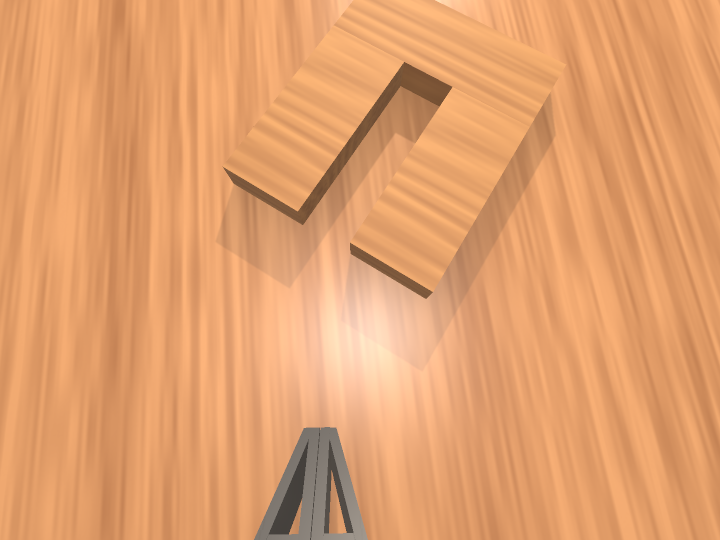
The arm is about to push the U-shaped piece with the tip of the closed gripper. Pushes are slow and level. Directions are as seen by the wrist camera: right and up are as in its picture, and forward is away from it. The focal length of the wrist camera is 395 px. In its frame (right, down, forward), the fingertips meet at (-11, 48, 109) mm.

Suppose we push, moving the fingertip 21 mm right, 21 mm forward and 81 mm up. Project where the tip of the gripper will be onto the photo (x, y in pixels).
(390, 169)

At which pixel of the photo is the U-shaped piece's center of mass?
(403, 118)

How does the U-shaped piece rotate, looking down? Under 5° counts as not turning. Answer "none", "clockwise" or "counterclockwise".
none
